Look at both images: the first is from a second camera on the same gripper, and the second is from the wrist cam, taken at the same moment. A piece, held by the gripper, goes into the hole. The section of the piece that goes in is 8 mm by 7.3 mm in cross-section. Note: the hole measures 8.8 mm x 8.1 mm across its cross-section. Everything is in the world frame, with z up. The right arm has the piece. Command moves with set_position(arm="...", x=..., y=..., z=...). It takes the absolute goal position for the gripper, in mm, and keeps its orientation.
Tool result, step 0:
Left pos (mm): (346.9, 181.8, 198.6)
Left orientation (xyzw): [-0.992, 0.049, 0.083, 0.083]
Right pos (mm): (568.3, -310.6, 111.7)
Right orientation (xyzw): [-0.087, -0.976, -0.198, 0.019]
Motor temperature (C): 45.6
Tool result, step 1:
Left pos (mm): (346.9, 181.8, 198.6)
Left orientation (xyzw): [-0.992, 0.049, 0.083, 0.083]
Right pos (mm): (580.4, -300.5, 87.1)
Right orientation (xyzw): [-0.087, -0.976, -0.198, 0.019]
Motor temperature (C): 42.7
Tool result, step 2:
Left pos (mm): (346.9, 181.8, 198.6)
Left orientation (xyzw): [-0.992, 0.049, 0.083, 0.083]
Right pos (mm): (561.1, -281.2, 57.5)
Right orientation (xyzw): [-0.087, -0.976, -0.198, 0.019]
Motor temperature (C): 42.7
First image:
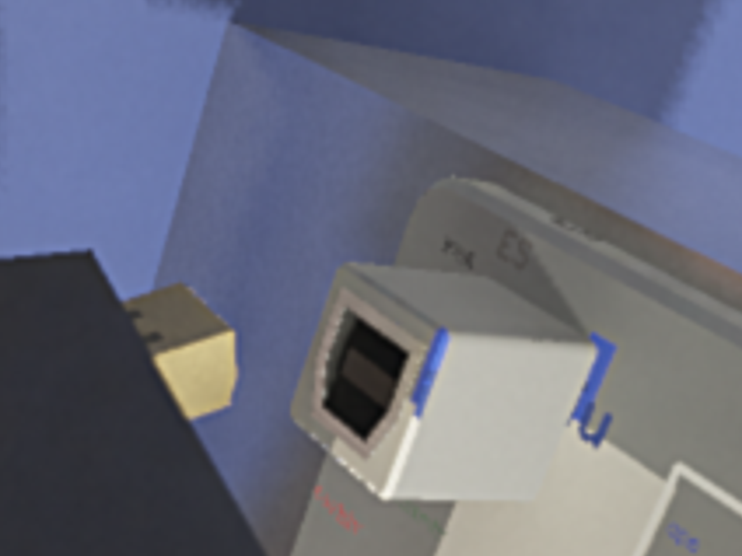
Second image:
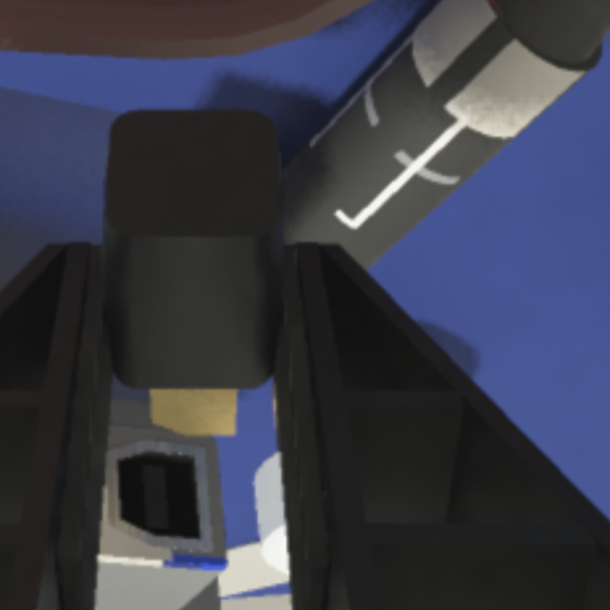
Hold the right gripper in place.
set_position(arm="right", x=561.1, y=-281.2, z=57.5)
